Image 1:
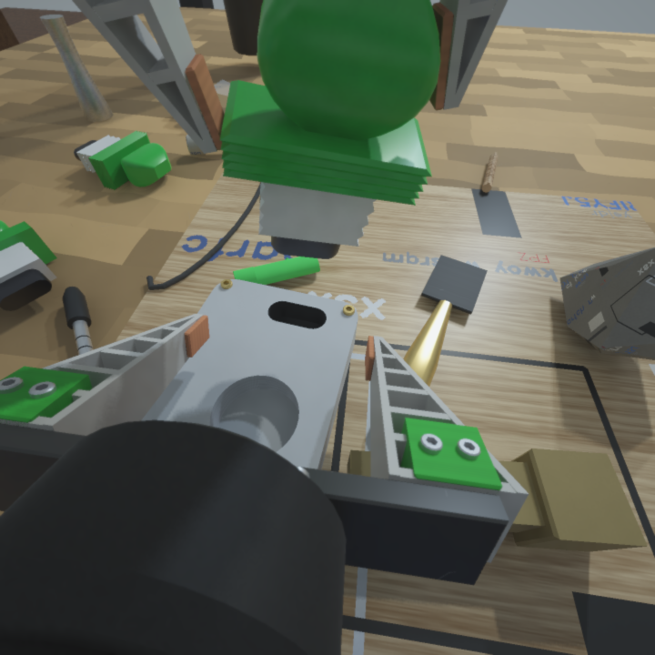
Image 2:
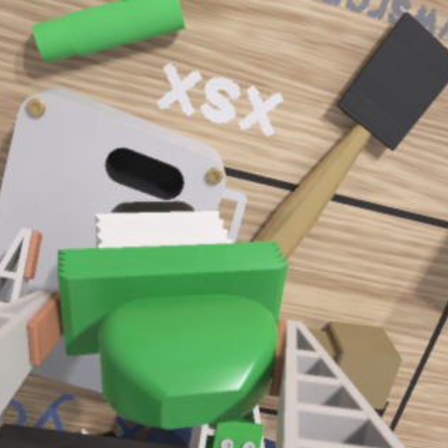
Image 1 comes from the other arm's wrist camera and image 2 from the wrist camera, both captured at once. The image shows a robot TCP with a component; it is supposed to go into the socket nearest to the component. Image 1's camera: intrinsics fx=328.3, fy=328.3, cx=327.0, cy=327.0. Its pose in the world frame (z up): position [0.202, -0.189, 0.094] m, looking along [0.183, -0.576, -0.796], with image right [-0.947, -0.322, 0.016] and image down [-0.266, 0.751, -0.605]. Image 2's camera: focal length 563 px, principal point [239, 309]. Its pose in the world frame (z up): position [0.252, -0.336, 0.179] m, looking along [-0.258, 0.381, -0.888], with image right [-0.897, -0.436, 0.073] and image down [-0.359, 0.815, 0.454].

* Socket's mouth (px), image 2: [145, 174]
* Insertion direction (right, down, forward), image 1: [-0.02, 0.60, 0.80]
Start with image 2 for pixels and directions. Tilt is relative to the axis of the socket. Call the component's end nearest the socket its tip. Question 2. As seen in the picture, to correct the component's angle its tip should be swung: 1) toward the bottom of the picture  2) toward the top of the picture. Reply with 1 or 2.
1
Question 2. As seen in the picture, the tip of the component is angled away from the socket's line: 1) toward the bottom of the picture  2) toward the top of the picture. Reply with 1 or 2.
2
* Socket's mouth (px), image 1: [297, 314]
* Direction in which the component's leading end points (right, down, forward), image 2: [-0.24, -0.61, 0.76]
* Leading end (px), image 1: [304, 247]
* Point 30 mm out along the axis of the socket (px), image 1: [292, 268]
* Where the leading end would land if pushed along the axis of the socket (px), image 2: [160, 180]
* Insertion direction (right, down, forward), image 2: [-0.07, -0.45, 0.89]
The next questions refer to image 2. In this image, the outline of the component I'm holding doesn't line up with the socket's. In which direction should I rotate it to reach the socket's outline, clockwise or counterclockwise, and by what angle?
Clockwise, 18°.
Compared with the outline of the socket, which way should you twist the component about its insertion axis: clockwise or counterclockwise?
Twist it clockwise.
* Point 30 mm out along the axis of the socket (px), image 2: [138, 196]
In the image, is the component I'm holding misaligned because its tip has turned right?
No
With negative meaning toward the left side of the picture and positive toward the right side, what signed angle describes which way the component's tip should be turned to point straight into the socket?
+10°
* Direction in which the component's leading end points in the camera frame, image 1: [-0.21, 0.45, 0.87]
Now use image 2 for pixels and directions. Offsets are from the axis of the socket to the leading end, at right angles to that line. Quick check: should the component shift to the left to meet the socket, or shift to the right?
It should shift to the left.
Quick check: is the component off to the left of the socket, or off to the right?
It's off to the right.
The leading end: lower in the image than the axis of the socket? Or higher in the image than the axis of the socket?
Lower
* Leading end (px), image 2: [152, 215]
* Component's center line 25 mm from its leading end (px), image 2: [164, 259]
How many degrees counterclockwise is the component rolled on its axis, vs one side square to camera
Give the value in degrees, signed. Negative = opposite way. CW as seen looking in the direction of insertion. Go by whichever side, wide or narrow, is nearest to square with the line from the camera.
-13
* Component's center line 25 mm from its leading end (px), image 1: [316, 195]
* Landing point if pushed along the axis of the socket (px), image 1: [308, 317]
